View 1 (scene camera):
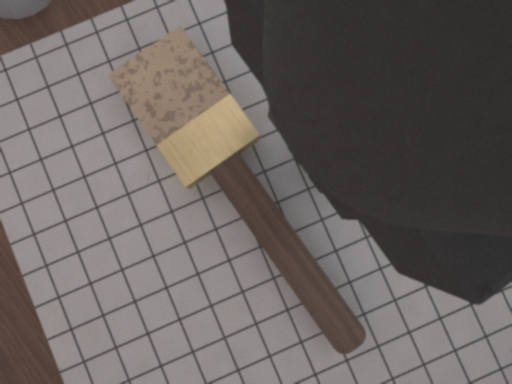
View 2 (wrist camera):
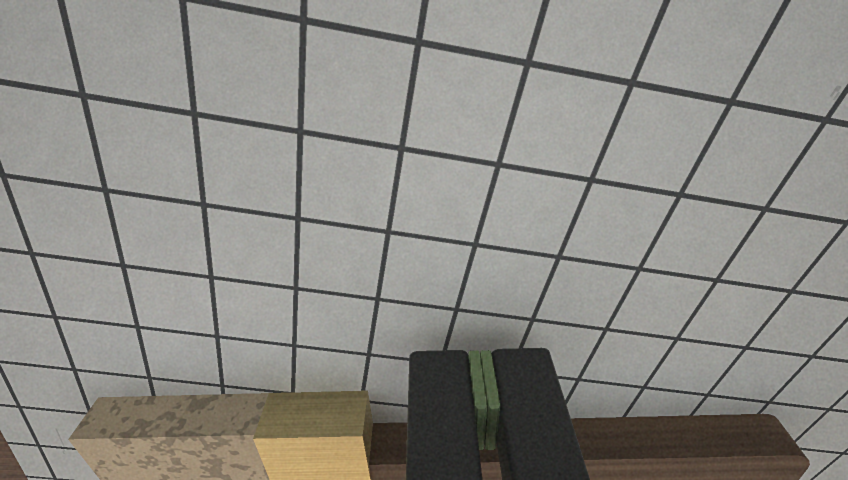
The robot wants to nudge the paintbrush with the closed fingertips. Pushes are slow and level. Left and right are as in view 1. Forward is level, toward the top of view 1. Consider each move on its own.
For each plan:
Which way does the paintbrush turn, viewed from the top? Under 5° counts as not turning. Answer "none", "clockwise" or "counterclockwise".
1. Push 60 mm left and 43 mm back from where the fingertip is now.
clockwise
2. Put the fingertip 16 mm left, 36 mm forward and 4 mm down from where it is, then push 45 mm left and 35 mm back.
counterclockwise
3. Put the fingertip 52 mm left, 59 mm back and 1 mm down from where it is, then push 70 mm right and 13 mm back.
counterclockwise
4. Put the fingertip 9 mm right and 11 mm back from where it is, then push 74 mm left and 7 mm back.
clockwise
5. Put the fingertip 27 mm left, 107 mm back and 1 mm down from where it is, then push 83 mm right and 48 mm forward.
counterclockwise
